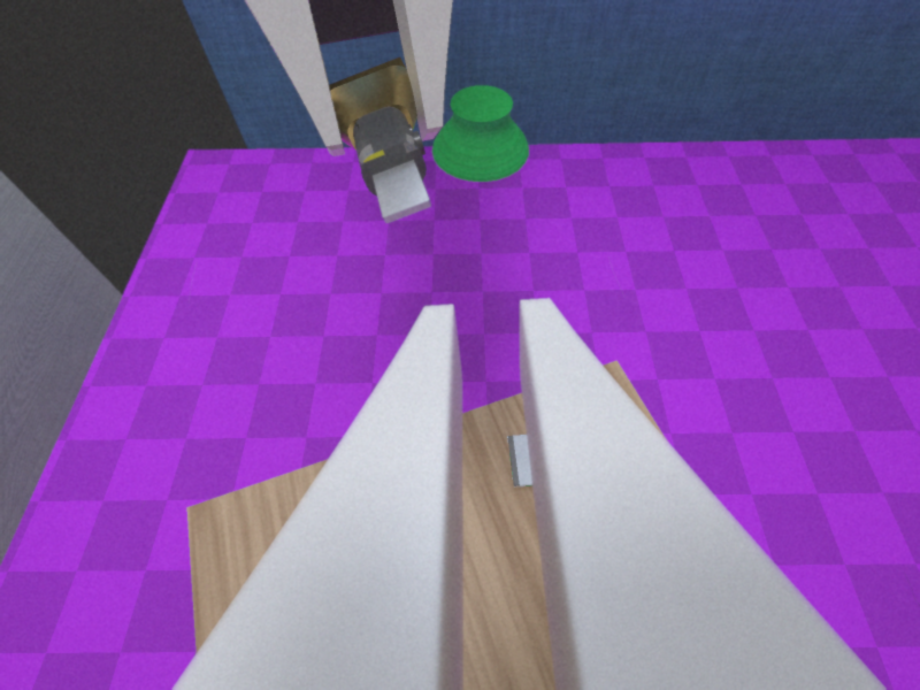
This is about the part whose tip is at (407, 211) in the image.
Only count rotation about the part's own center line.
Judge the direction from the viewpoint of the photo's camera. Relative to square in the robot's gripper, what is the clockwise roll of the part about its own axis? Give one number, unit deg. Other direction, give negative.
-12
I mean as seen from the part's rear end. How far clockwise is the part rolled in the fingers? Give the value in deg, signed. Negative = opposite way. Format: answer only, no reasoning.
12
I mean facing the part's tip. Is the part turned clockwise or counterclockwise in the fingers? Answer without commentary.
counterclockwise
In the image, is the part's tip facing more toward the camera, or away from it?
toward
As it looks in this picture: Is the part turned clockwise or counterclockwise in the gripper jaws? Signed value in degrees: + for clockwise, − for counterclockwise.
-12
